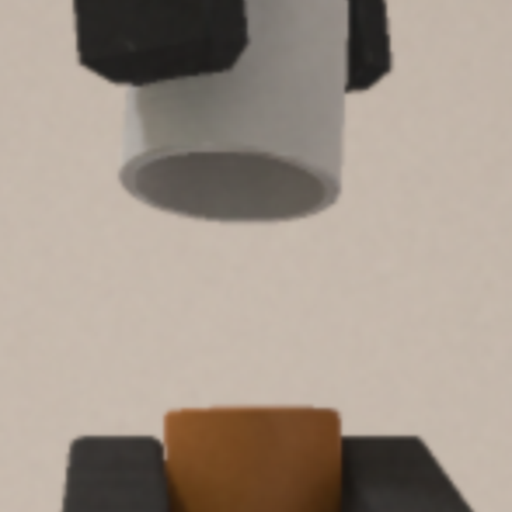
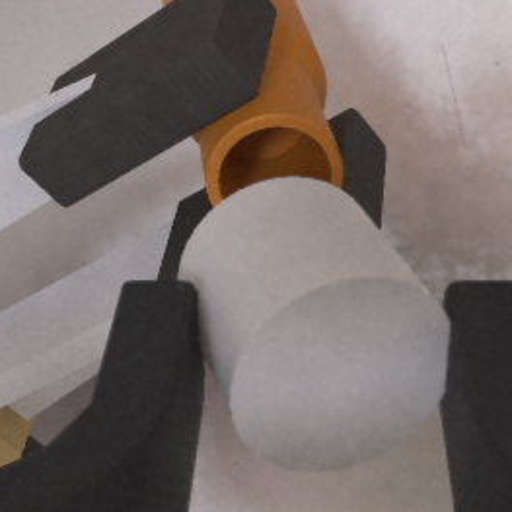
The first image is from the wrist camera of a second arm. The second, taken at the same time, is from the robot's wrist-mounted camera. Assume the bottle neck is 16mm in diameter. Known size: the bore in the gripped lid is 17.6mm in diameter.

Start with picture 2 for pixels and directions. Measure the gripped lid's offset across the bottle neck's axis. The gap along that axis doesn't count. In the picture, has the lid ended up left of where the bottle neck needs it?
Yes
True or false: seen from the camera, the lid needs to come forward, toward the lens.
False
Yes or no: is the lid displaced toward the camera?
Yes
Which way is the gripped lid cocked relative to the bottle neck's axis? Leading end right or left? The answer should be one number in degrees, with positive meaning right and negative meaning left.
-9.9
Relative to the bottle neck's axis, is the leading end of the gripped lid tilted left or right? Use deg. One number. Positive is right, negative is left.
-9.9
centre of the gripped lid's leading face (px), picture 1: [229, 187]
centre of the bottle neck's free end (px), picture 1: [252, 411]
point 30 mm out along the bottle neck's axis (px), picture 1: [247, 92]
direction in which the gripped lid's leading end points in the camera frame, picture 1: [-0.08, 0.99, -0.15]
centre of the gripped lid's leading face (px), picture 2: [278, 268]
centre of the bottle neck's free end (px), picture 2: [275, 179]
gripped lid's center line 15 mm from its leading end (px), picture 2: [329, 352]
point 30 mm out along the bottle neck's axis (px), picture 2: [316, 327]
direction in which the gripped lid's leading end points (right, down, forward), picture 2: [-0.33, -0.53, 0.78]
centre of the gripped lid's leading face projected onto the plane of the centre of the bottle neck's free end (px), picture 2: [255, 174]
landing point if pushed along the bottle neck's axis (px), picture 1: [232, 410]
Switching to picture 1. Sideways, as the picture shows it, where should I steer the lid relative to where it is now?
Further right
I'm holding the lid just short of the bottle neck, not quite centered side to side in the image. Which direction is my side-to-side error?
Leftward.
